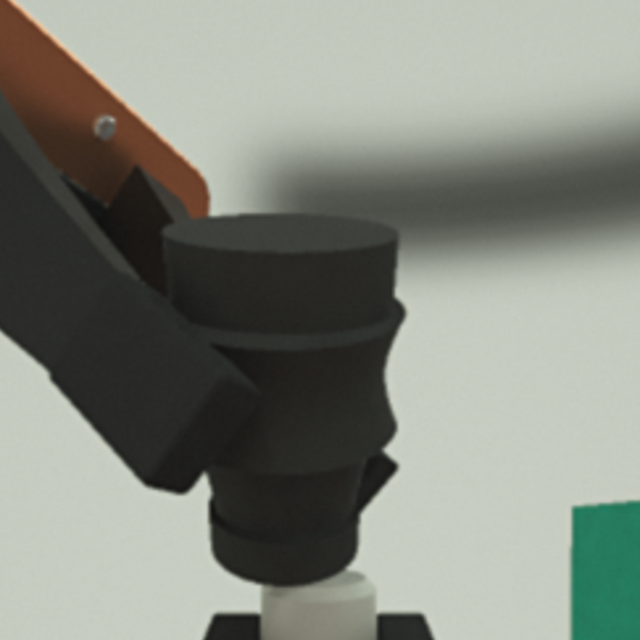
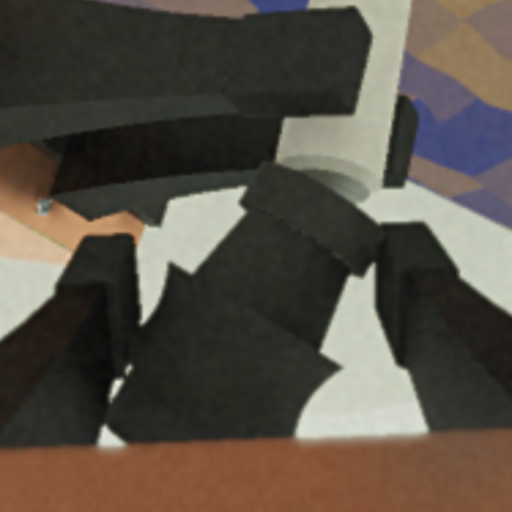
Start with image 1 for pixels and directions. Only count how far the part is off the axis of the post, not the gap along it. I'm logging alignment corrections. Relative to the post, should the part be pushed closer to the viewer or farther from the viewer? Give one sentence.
It should be pushed closer to the viewer.

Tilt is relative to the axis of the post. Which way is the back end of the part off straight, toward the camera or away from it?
Toward the camera, by 23°.

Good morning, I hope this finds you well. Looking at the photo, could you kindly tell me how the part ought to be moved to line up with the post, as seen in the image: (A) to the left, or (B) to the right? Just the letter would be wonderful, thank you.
B
